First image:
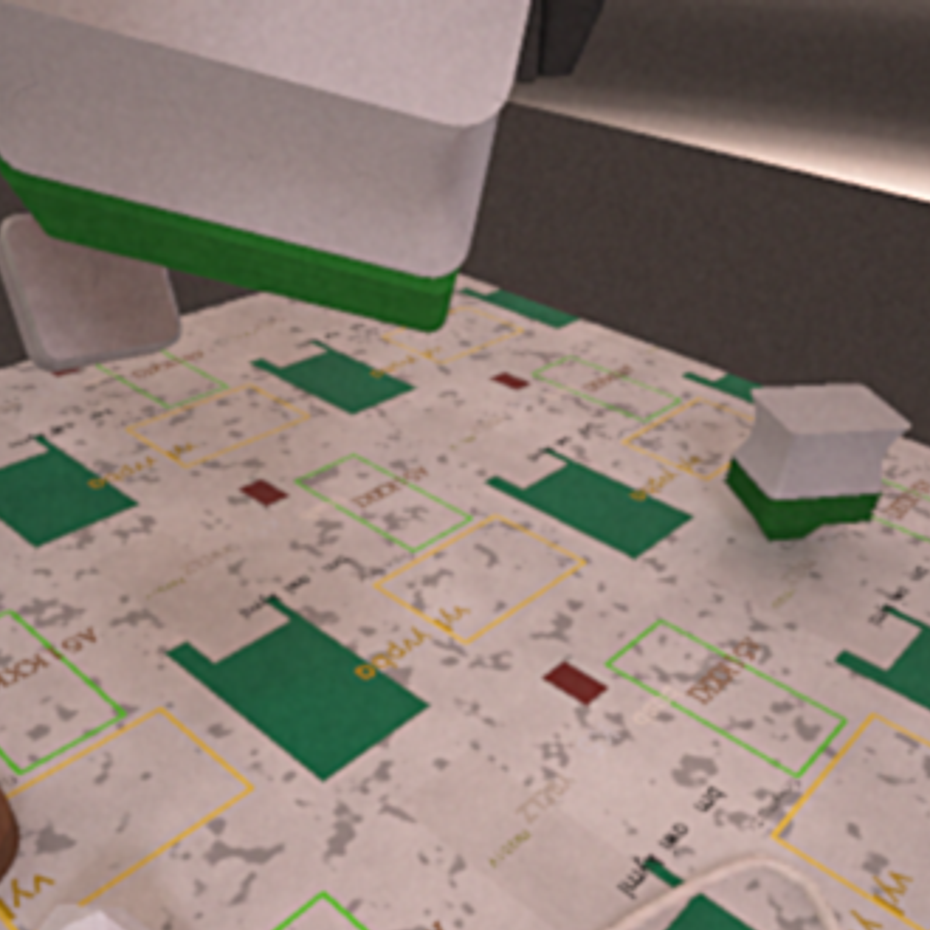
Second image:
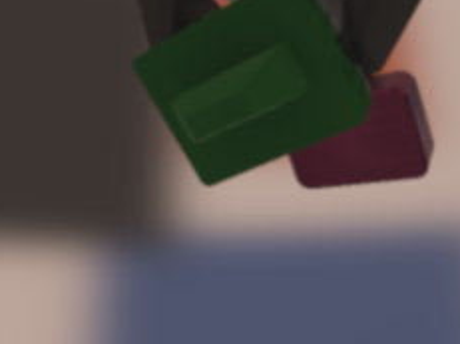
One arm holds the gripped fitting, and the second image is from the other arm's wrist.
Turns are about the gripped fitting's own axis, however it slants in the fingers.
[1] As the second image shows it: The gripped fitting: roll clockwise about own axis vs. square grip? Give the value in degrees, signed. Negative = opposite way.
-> -13.0
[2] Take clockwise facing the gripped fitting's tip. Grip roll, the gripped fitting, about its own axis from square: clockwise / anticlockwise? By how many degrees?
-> anticlockwise, 13.0 deg
